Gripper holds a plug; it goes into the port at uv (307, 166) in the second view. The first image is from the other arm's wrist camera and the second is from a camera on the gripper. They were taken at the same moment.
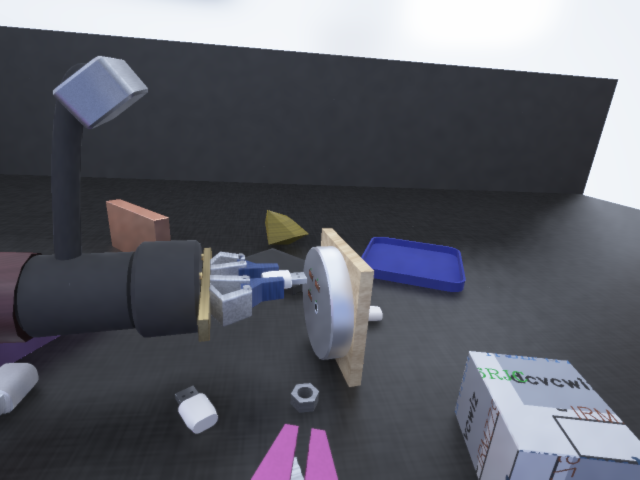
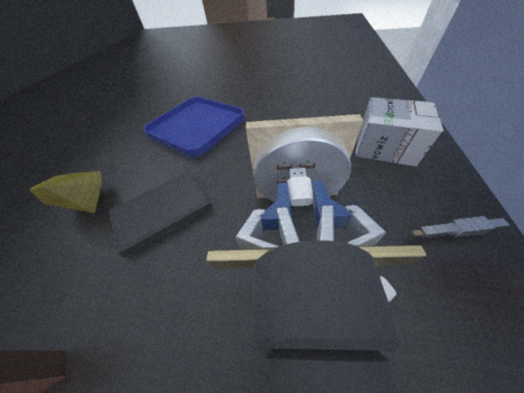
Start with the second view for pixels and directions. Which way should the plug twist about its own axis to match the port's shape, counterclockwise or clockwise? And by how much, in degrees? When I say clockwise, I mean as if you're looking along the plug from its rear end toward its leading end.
clockwise, 1 degree
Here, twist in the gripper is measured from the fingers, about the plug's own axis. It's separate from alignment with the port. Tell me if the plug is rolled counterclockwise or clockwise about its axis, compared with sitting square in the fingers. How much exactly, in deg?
0 degrees
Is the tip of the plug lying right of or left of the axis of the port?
left
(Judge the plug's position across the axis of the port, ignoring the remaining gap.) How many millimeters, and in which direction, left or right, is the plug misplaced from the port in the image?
8.3 mm, left
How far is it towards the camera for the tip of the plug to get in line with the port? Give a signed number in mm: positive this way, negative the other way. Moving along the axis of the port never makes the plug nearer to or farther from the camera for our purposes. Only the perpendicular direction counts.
-4.7
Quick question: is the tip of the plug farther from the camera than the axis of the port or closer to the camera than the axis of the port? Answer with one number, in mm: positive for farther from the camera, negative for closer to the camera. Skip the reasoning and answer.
-4.7
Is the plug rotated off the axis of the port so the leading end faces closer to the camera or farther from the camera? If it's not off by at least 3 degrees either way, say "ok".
ok
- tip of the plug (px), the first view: [305, 277]
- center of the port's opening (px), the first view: [317, 286]
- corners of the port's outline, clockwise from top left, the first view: [315, 279], [319, 286], [319, 292], [315, 285]
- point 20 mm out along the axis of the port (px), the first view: [290, 288]
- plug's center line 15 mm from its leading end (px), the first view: [285, 279]
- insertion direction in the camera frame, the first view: [0.96, -0.04, 0.27]
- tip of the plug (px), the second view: [297, 170]
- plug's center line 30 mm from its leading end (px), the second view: [301, 200]
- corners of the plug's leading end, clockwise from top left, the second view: [289, 168], [305, 167], [304, 171], [289, 172]
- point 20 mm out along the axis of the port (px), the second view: [310, 184]
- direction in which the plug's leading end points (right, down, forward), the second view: [0.01, -0.79, 0.61]
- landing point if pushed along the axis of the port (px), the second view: [296, 163]
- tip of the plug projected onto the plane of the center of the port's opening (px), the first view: [314, 277]
